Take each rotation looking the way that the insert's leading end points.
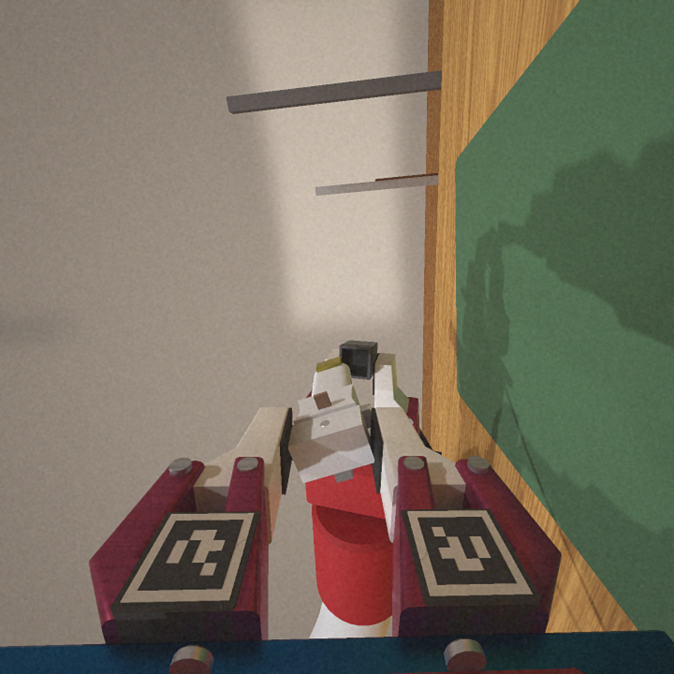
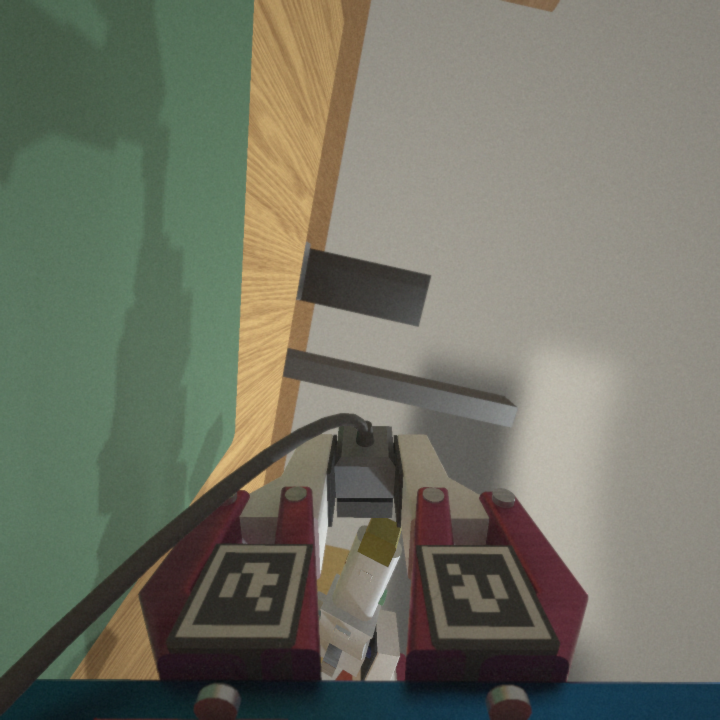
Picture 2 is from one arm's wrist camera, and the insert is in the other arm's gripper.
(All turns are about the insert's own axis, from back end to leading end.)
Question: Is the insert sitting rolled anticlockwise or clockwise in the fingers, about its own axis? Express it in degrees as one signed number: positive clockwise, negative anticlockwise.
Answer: -19
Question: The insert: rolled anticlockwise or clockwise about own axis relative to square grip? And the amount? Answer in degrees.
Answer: anticlockwise, 19°
